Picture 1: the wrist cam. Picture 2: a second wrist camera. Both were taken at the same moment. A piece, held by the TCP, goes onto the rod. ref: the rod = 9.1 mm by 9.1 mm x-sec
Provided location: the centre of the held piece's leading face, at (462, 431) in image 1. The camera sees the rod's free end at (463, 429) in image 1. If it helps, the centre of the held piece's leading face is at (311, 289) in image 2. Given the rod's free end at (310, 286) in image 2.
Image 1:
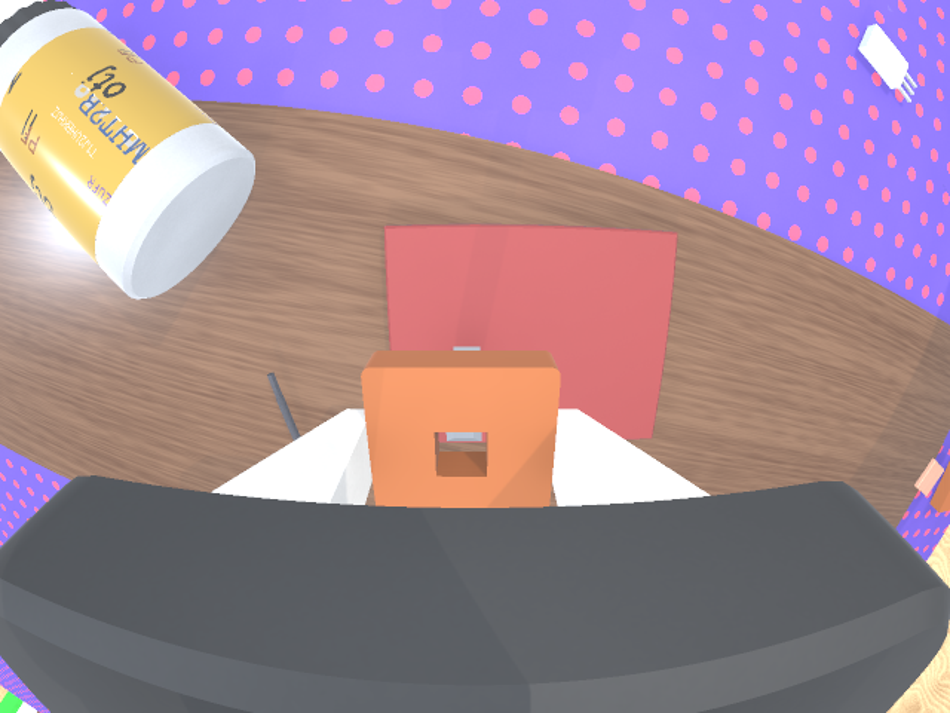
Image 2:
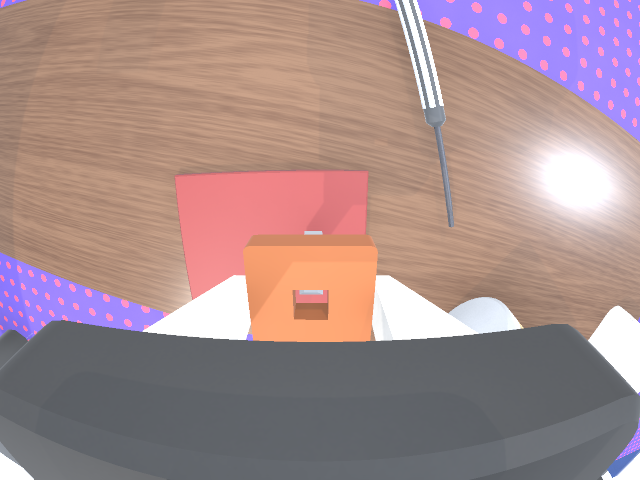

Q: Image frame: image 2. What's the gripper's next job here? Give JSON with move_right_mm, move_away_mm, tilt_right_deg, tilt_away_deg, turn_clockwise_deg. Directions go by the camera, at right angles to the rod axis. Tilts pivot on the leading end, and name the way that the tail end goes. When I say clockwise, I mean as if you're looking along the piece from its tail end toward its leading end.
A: {"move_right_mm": -0.3, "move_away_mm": -0.3, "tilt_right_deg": 0, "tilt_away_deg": 0, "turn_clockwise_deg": 0}

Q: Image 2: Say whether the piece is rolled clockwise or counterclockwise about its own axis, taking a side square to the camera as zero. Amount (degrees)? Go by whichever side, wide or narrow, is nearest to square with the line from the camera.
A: 3° counterclockwise

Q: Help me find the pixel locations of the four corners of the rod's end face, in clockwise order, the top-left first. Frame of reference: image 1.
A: (453, 420), (473, 420), (473, 438), (453, 438)

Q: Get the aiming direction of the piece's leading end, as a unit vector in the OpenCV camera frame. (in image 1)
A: [0.00, -0.34, 0.94]

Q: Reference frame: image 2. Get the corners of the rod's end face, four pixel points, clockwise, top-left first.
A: (303, 280), (317, 280), (317, 292), (304, 292)

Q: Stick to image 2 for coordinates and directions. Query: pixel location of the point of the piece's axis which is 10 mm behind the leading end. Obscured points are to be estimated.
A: (310, 303)

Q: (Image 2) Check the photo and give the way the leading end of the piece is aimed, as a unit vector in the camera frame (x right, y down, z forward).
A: [0.00, -0.34, 0.94]

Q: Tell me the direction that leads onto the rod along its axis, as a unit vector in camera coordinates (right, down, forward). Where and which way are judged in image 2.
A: [0.00, -0.34, 0.94]

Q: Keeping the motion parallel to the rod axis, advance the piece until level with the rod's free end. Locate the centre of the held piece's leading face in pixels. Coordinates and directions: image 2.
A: (311, 287)

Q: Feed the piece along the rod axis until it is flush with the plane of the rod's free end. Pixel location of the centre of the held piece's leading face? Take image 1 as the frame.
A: (462, 428)
